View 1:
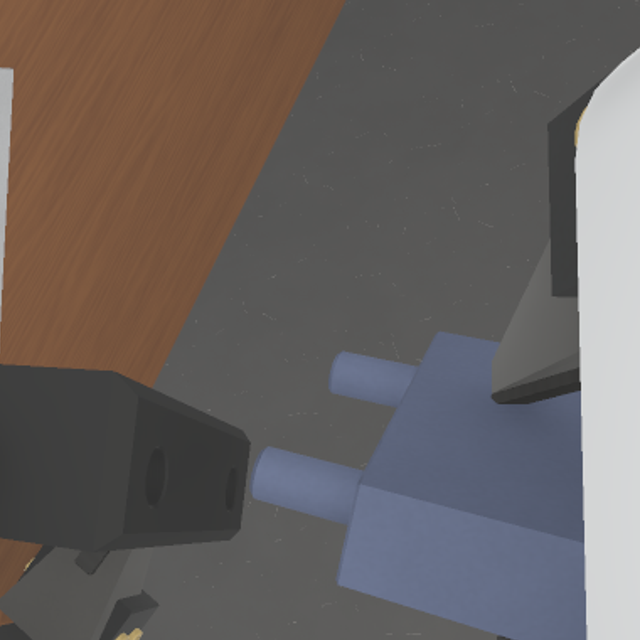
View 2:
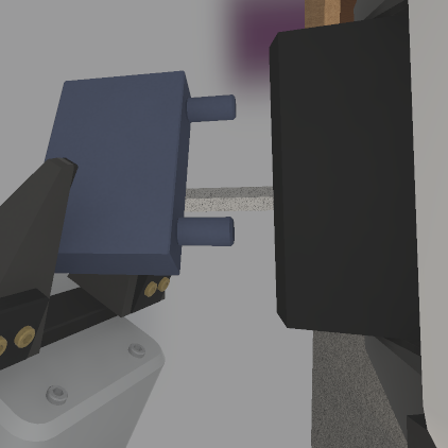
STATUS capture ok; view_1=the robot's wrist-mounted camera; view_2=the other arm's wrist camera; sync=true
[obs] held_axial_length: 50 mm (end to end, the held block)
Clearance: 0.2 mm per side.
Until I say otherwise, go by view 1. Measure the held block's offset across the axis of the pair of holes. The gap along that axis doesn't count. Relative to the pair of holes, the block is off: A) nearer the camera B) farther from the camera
B
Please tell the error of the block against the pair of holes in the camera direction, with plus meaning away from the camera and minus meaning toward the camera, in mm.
+4.7 mm
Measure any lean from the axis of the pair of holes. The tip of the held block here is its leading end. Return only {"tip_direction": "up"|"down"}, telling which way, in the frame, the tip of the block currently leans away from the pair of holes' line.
{"tip_direction": "up"}
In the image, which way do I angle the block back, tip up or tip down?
Tip down
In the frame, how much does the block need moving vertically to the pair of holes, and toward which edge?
11.4 mm, toward the bottom edge
